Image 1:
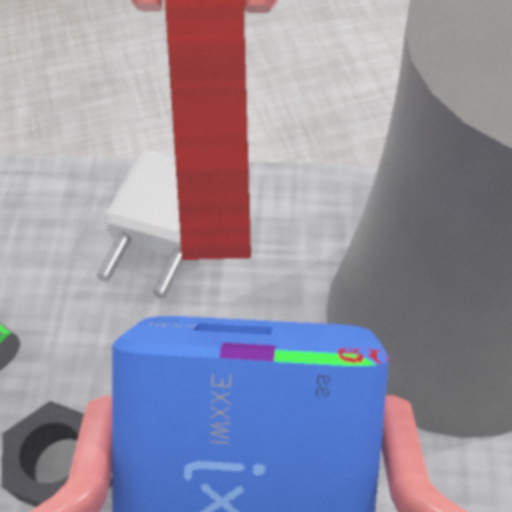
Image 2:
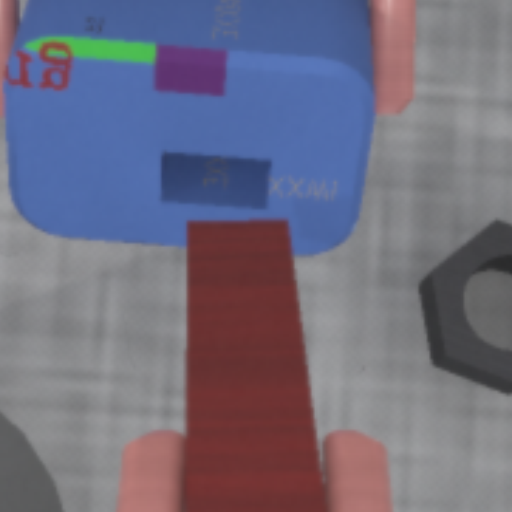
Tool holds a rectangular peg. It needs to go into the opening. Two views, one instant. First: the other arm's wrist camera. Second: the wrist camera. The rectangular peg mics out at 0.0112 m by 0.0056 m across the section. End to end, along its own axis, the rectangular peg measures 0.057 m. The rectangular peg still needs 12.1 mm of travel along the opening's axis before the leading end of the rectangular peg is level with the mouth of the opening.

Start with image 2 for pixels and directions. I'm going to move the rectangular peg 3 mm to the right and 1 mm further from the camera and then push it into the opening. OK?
No. That move goes the wrong way. Tilt the rectangular peg's back end 3° to the left and 9° further from the camera, pivoting on its tip. Turn it 4° clockwise, as seen from its back end. Shift the rectangular peg 3 mm to the left and 1 mm further from the camera. Then guide it straight in.
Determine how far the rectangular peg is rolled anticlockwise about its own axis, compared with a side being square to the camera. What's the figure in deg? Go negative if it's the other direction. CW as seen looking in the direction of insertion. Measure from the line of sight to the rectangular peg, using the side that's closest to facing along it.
-3
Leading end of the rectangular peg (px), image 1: [217, 255]
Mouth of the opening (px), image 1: [233, 328]
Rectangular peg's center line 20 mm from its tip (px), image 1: [211, 126]
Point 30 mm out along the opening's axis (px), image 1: [240, 142]
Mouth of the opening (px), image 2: [215, 181]
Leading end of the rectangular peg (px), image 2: [237, 242]
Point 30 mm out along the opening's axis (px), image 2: [200, 354]
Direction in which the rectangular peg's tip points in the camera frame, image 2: [-0.04, -0.55, 0.84]
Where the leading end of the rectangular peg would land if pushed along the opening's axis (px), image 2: [241, 178]
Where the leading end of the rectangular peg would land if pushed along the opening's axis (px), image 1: [214, 328]
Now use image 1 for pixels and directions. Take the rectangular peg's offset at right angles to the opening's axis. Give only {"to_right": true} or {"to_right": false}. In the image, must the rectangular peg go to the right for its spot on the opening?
{"to_right": true}
